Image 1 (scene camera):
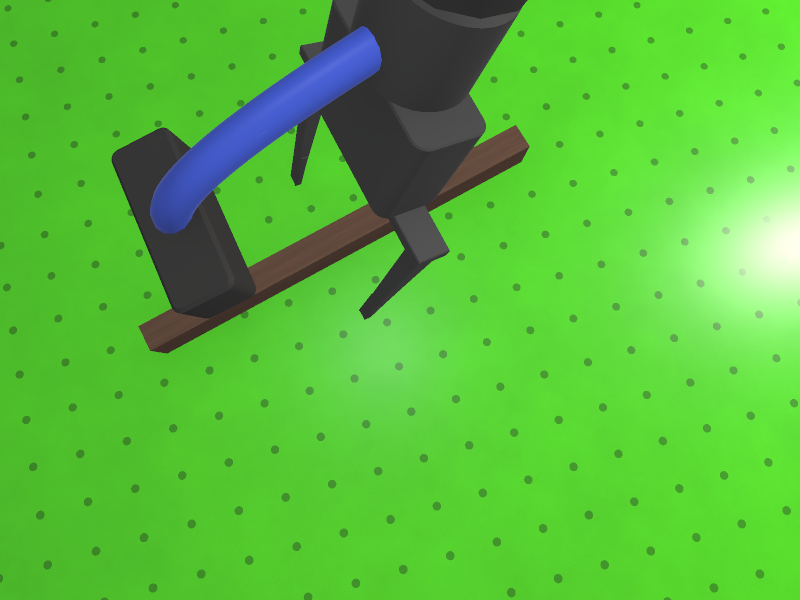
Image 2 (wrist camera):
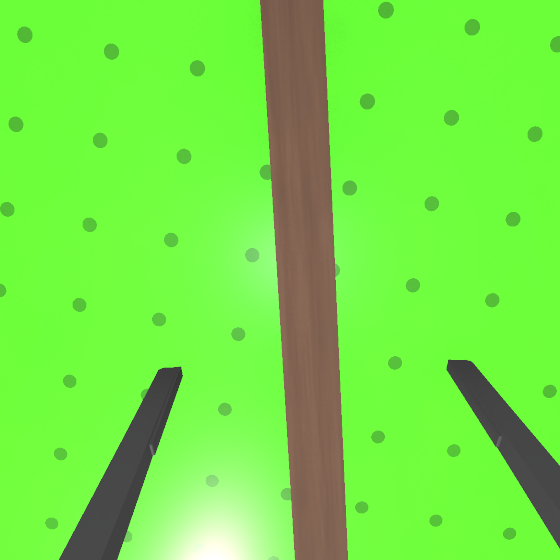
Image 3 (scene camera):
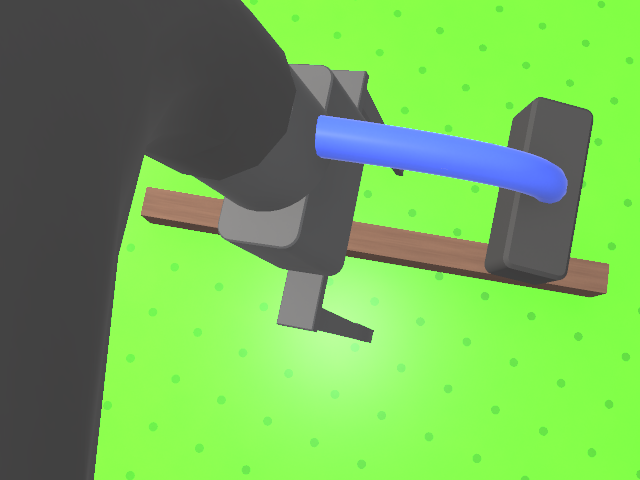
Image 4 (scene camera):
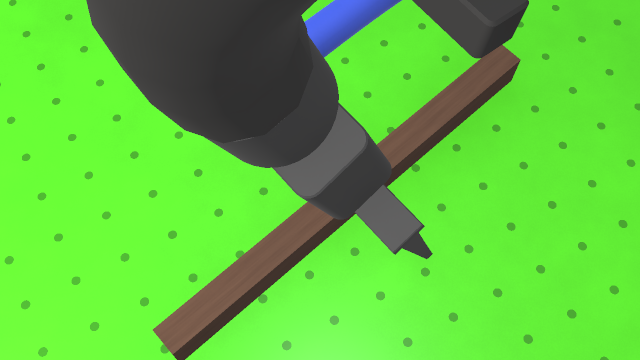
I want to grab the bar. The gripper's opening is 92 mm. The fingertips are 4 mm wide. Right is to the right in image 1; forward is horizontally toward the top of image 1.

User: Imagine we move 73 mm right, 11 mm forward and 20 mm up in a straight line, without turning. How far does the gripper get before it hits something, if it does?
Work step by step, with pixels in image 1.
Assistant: Path of the gripper's tip: [329, 245] to [445, 218]
Height above the table: 4 mm to 24 mm
Nothing is in the way.
Answer: All the way
